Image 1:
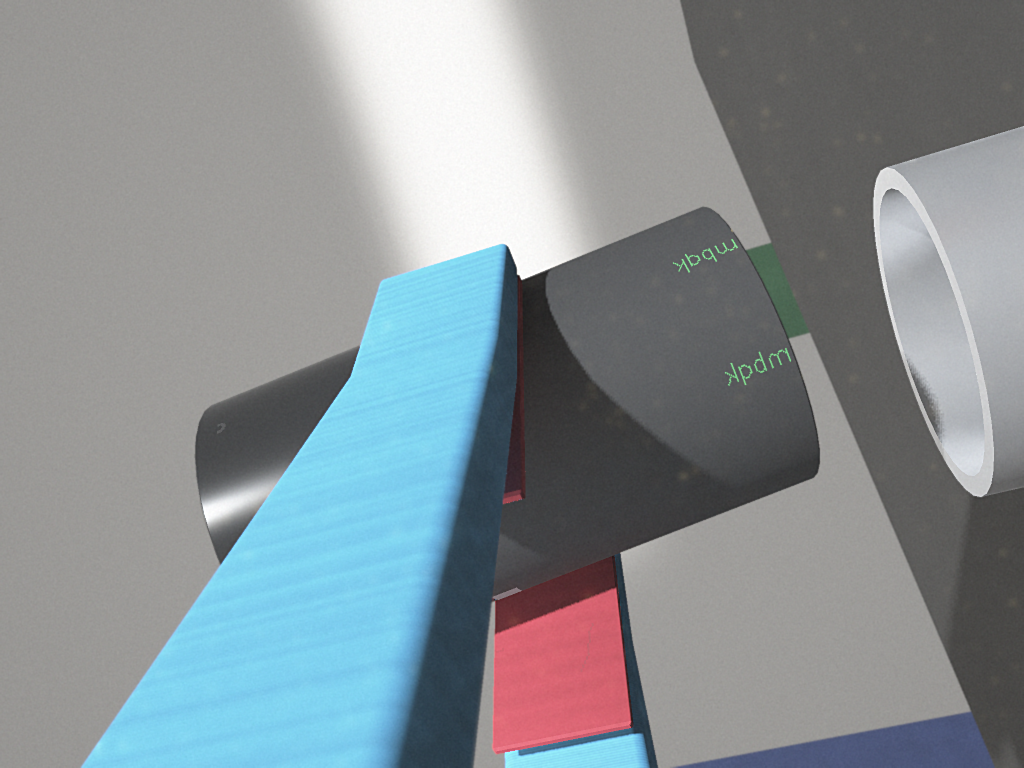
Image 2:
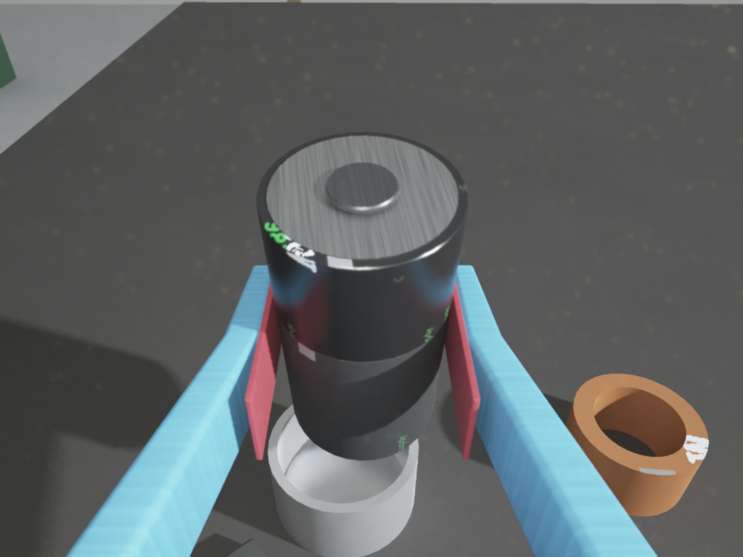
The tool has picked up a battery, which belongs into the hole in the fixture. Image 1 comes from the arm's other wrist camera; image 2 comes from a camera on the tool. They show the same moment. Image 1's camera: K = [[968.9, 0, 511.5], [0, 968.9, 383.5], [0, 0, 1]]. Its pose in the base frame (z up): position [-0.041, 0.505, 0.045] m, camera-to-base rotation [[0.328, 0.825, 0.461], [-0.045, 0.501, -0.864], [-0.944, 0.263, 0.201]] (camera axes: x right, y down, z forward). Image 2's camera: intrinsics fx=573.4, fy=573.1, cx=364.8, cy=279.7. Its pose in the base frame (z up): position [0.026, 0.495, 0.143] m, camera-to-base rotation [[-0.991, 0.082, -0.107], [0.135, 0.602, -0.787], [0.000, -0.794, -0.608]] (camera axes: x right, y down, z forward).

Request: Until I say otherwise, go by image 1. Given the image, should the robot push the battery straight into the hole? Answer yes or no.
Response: No. Swing the battery's rear end 7° up in the image and 8° away from the camera, pivoting on its tip. Shift the battery 4.0 mm down in the image and 3.1 mm away from the camera. Then slide it straight in.
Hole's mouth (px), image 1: (926, 332)
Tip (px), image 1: (756, 341)
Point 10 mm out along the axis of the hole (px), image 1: (837, 355)
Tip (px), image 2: (363, 394)
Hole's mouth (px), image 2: (343, 443)
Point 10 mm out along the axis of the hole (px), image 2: (342, 417)
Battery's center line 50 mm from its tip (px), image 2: (362, 241)
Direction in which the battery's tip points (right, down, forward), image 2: [0.00, 0.67, 0.74]
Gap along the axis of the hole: 18.4 mm
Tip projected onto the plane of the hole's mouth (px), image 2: (363, 443)
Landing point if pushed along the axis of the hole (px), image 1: (923, 296)
